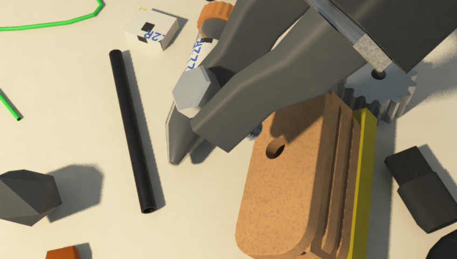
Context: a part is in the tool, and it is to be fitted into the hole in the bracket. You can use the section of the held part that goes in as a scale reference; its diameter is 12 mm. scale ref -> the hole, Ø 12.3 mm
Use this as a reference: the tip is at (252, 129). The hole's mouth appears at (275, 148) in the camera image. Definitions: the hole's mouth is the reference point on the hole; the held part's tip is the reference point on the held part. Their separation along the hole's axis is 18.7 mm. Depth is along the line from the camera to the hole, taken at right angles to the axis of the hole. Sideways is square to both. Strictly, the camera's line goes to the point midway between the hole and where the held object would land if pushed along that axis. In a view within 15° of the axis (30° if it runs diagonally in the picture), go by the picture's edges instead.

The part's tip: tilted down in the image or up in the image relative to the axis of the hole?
Up
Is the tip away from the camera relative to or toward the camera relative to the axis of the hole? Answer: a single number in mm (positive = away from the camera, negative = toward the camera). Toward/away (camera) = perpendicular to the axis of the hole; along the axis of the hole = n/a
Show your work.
Tip at (252, 129), hole at (275, 148)
Gap along the axis ≈ 18.7 mm
Pushed straight in, it lands at (276, 147)
Its miss has a component of 0.7 px toward the camera
Scale that way ≈ 1.29 px/mm
Offset = 0.7 / 1.29 = 0.5 mm
Final answer: -0.5
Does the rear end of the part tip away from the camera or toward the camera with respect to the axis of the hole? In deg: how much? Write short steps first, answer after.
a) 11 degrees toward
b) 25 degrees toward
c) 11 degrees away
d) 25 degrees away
If it were straight, the part would be seen about 53° from end-on
It's seen about 42° from end-on
Its rear end leans 53 - 42 = 11° toward the camera, so its tip points away from the camera
Final answer: a
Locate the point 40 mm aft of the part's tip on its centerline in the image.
(200, 94)
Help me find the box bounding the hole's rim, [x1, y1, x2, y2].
[265, 137, 285, 159]
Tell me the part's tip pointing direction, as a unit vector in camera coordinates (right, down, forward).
[0.59, 0.37, 0.72]
